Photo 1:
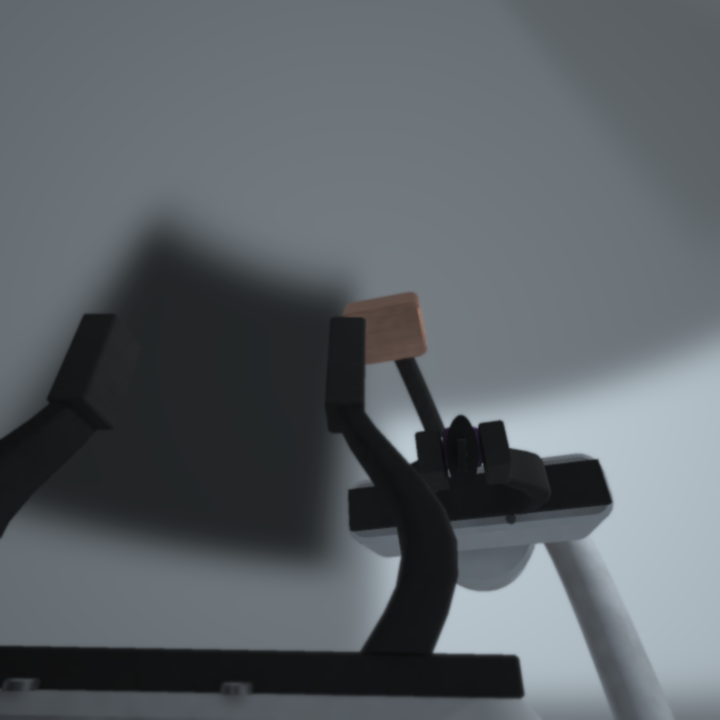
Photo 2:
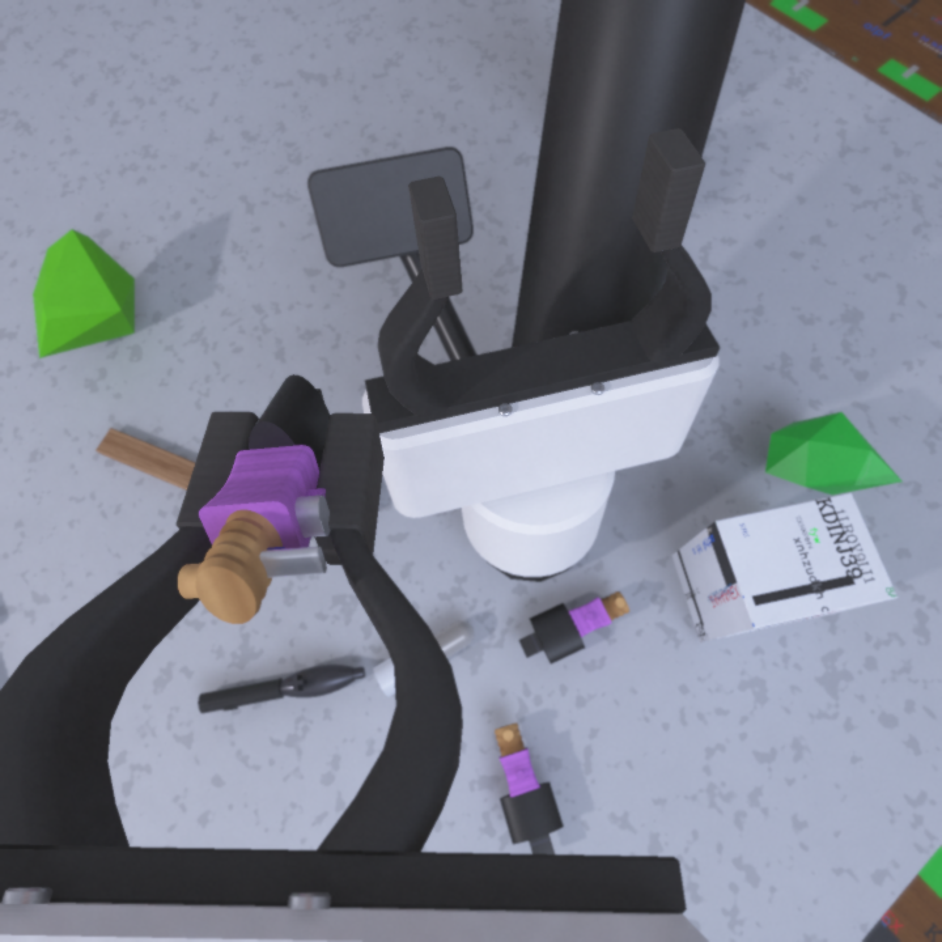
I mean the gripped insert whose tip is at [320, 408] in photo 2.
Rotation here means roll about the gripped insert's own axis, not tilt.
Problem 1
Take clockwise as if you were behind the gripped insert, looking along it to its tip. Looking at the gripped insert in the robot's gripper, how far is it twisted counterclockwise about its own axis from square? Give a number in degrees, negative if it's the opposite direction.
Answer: 7
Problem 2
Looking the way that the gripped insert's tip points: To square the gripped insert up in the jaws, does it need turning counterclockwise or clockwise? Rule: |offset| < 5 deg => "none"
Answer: clockwise
